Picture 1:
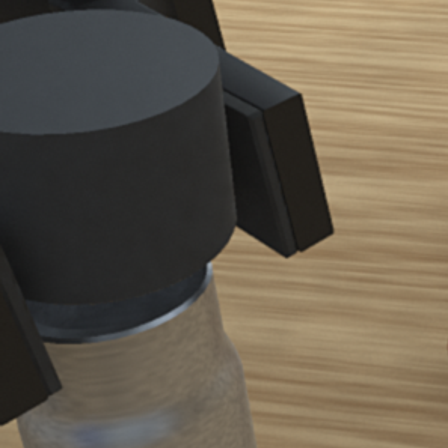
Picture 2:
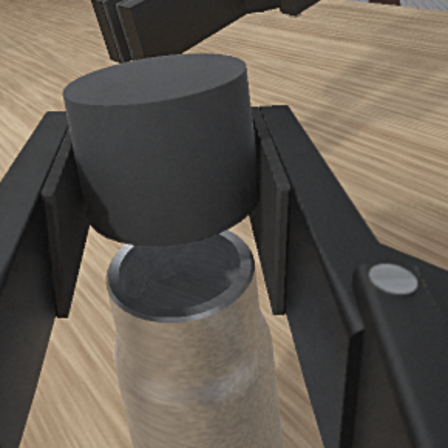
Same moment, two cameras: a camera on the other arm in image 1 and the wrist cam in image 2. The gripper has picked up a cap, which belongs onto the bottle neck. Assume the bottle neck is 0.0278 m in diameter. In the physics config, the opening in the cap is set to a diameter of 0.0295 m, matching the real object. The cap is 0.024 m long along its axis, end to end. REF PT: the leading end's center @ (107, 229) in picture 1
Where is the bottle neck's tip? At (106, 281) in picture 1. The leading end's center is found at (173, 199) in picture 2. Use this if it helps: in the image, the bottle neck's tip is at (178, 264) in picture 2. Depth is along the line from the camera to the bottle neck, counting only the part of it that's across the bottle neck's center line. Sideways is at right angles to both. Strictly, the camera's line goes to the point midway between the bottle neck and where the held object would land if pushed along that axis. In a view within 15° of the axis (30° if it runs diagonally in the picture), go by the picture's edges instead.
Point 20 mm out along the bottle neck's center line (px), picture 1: (76, 154)
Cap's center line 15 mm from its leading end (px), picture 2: (161, 124)
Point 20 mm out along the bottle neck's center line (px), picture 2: (163, 169)
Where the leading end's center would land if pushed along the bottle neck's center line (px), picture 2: (180, 247)
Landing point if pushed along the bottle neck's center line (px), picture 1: (122, 296)
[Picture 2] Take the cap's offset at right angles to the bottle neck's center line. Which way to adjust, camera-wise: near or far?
Near.
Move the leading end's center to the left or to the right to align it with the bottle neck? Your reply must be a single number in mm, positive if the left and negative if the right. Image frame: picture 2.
0.8
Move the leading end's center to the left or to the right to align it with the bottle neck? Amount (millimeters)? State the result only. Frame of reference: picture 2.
0.8 mm left
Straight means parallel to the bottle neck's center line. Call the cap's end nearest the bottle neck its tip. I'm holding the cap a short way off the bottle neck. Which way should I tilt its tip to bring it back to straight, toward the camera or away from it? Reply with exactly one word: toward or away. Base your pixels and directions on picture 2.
away
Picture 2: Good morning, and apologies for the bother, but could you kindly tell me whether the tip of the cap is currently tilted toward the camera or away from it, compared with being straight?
Toward
